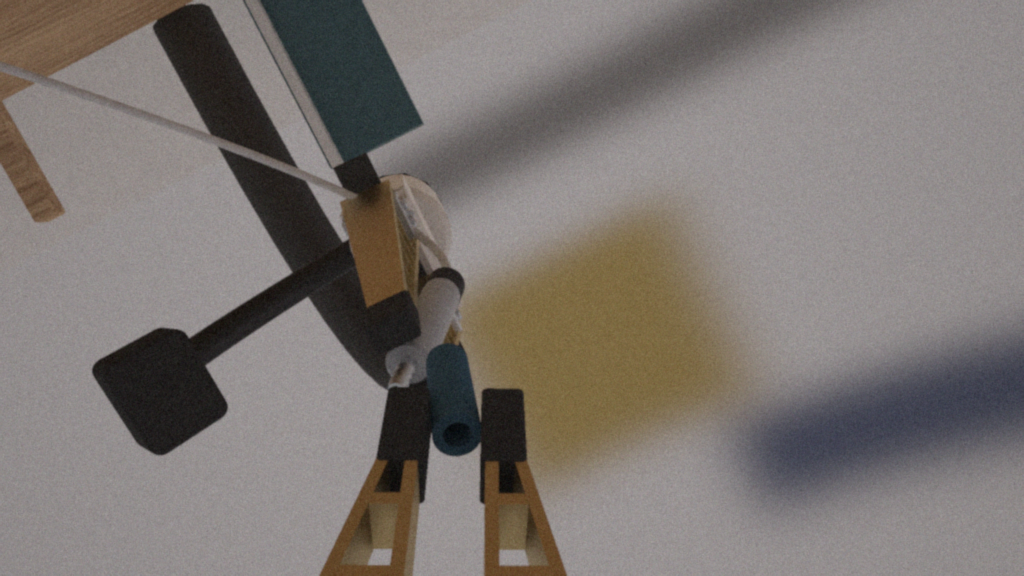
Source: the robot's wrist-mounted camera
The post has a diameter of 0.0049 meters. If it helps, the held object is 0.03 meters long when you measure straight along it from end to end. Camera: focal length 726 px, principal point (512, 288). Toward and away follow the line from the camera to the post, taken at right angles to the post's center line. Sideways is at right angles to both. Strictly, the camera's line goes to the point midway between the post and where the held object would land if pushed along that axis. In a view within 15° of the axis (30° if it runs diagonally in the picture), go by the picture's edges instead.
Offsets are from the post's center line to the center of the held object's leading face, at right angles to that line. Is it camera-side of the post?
Yes.

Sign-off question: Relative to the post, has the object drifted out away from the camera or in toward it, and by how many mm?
In toward the camera, 13.5 mm

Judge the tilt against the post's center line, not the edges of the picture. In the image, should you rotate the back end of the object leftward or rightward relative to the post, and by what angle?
Leftward, 12°

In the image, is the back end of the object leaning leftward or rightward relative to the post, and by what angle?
Rightward, 12°

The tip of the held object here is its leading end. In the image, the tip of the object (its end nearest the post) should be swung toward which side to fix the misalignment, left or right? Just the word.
right

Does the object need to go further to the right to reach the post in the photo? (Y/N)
N

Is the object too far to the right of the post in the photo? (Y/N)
Y

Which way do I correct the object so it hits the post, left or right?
left
